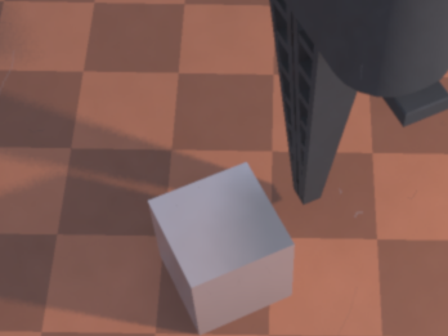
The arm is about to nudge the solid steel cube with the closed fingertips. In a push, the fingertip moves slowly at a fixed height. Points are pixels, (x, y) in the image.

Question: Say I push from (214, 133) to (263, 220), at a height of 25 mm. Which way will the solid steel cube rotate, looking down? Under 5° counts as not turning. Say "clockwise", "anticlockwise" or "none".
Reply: clockwise
